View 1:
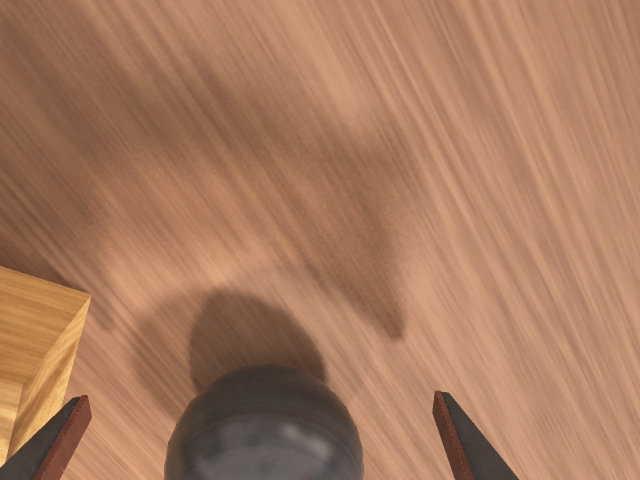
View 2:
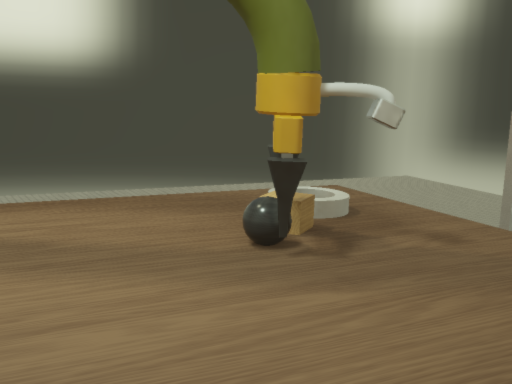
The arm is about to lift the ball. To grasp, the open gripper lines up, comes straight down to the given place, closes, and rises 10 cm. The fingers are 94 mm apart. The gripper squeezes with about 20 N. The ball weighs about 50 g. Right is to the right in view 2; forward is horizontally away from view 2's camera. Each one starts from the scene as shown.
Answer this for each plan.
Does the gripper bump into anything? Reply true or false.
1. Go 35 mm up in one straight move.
false
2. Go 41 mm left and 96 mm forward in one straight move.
true
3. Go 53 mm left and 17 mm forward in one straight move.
false
